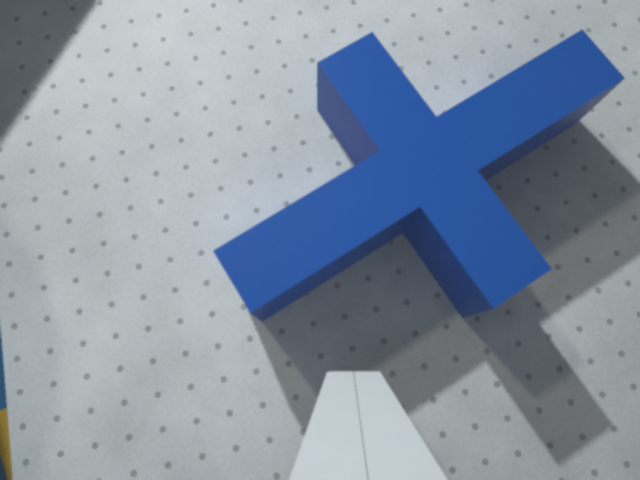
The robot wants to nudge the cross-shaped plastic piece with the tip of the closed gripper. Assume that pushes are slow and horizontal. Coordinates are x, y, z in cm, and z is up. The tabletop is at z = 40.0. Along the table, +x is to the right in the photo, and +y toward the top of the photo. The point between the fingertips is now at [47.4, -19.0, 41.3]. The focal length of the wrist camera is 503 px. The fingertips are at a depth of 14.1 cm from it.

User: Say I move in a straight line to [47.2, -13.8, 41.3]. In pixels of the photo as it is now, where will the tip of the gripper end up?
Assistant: [345, 203]

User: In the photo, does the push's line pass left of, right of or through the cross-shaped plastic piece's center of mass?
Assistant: Left of it

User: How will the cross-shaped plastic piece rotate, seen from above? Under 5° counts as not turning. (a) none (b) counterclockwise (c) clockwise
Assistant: c

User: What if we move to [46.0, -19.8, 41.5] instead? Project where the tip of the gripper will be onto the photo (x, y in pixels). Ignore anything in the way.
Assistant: [304, 410]

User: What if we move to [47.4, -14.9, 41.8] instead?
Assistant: [351, 234]

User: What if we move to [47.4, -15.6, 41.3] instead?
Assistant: [350, 261]
